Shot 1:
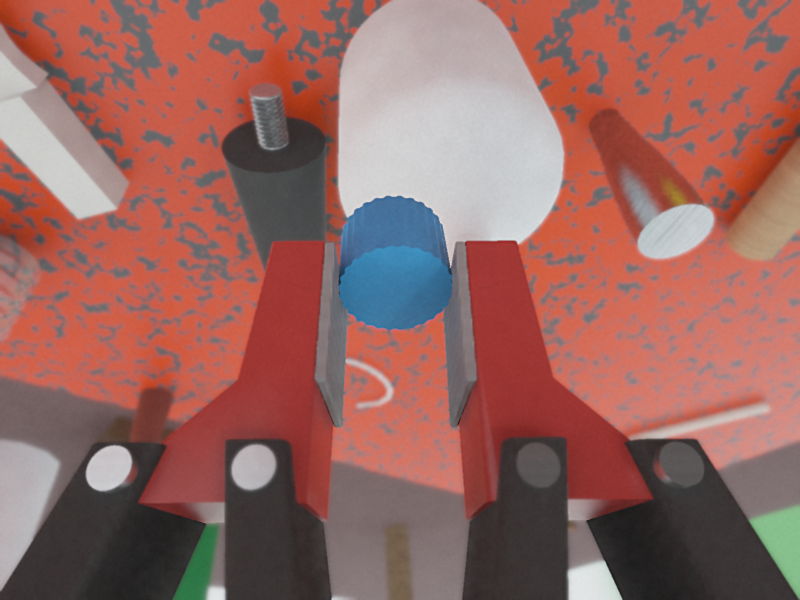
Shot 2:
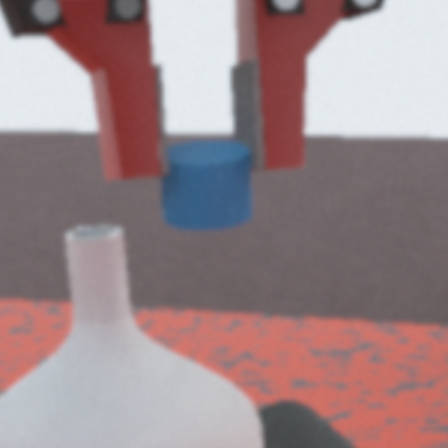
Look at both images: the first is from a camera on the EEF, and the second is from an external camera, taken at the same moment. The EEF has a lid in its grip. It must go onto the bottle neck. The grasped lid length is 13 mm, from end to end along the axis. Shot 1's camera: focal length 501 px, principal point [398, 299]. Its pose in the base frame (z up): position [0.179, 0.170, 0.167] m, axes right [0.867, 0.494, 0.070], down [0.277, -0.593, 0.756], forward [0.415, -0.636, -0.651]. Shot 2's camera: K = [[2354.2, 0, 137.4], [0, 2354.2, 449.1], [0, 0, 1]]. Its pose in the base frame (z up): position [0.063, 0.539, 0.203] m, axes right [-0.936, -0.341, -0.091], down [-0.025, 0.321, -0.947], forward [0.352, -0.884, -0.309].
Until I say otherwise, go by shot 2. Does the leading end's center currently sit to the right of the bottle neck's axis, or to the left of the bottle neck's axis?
Right
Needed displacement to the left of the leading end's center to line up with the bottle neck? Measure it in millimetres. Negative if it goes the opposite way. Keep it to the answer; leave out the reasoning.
23
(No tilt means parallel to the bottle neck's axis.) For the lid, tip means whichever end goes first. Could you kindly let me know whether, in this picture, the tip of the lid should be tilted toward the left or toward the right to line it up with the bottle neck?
The tip should be tilted toward the right.
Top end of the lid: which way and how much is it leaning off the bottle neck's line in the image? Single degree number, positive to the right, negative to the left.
2°
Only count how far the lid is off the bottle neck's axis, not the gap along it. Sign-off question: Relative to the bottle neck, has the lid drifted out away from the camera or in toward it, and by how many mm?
In toward the camera, 23 mm
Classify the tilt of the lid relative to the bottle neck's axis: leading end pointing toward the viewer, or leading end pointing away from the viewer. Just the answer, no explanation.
Away
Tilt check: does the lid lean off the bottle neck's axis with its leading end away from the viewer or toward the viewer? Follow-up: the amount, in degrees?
Away, 5°
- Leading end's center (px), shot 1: [393, 239]
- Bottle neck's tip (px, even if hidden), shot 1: [478, 306]
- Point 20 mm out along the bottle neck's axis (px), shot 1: [496, 386]
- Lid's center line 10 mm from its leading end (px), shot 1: [395, 279]
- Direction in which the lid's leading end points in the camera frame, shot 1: [-0.05, -0.69, 0.72]
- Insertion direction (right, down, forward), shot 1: [-0.07, -0.76, 0.65]
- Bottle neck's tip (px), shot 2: [93, 232]
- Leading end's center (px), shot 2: [207, 216]
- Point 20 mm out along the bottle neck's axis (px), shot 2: [84, 134]
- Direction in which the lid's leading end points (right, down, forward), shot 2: [0.05, 0.92, 0.39]
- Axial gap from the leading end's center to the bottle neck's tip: 6 mm
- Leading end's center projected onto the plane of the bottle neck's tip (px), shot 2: [210, 248]
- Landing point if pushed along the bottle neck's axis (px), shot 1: [390, 215]
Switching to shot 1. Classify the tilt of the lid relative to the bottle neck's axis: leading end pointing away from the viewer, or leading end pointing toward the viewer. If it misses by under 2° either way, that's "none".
Away
